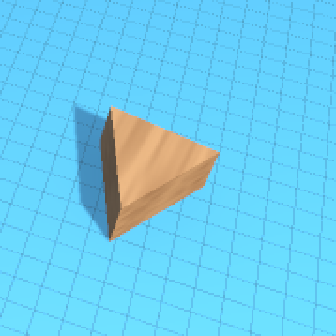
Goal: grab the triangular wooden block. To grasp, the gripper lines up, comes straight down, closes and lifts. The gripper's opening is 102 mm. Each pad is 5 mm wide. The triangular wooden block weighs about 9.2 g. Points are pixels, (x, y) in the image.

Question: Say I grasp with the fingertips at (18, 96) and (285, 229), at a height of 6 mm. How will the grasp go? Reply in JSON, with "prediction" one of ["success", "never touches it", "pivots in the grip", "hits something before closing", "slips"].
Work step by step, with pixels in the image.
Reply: Way in: clear.
The fingers overlap it by 13 mm from their tips.
Width at the pads: 37 mm
Once gripped, the pads press on it about 25° from head-on.
Weight: about 9.2 g
Center of mass: (143, 171), 9 mm horizontally from the middle of where it's gripped
The pads can hold that.
Answer: {"prediction": "success"}
